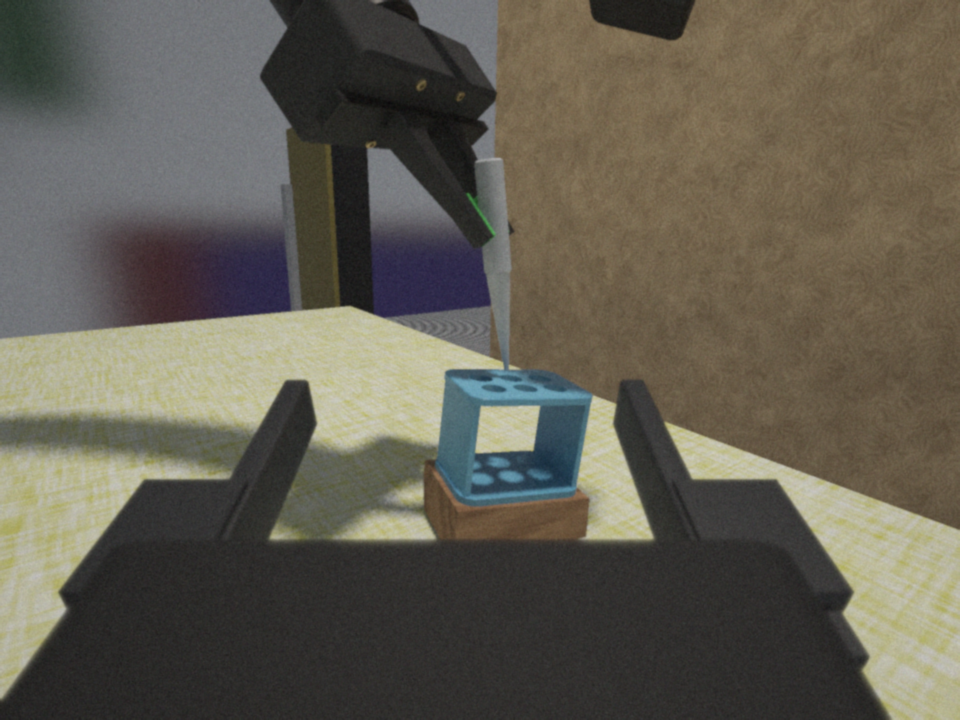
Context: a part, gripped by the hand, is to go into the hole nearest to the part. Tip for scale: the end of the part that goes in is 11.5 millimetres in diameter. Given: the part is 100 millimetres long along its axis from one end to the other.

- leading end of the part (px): (506, 370)
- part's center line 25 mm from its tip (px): (502, 321)
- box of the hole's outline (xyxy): [499, 375, 522, 381]
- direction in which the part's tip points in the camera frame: [0.10, 0.95, 0.29]
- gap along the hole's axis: 4.2 mm
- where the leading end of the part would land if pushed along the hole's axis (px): (505, 378)
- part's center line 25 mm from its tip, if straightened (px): (512, 321)
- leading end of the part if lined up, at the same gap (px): (511, 370)
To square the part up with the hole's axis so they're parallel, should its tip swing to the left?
yes
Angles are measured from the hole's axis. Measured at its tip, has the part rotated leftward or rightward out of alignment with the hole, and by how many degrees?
Rightward, 11.8°
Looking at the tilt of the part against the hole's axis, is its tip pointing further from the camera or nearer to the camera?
further
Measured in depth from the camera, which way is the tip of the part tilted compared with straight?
Away from the camera
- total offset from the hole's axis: 2.9 mm
